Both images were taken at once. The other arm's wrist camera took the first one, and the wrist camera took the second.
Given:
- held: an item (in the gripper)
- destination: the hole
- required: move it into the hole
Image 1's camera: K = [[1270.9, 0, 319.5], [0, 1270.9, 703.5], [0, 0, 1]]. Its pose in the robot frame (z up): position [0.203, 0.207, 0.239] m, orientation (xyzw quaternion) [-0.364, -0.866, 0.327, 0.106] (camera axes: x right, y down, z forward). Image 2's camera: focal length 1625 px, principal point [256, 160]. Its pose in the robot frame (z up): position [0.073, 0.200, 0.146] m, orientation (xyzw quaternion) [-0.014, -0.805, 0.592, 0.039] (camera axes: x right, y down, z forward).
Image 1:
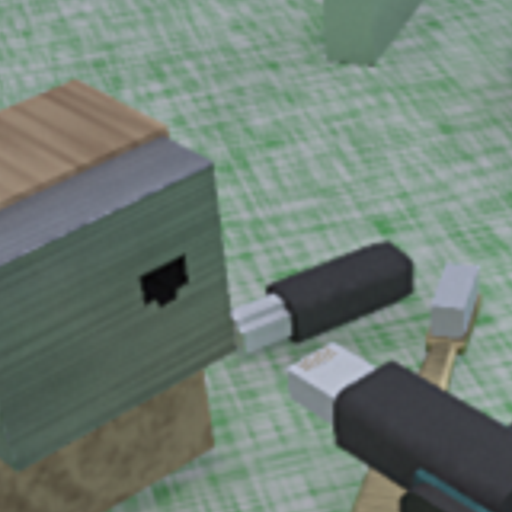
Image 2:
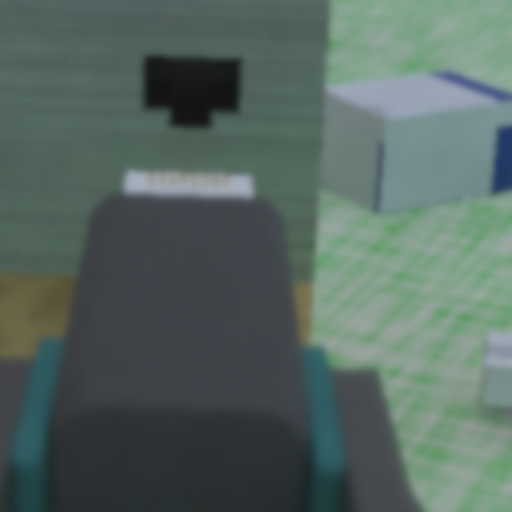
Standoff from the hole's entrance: 45.4 mm
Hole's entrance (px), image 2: [192, 84]
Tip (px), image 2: [188, 206]
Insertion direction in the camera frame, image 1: [-0.67, -0.54, 0.51]
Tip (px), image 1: [310, 369]
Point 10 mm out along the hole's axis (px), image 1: [194, 298]
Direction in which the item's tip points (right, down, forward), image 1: [-0.67, -0.54, 0.51]
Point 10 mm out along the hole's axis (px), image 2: [191, 106]
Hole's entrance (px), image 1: [164, 279]
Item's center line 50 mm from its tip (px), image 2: [179, 455]
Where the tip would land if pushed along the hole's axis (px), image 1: [164, 279]
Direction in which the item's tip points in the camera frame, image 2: [-0.03, -0.30, 0.95]
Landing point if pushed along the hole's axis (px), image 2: [192, 84]
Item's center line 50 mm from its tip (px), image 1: [506, 490]
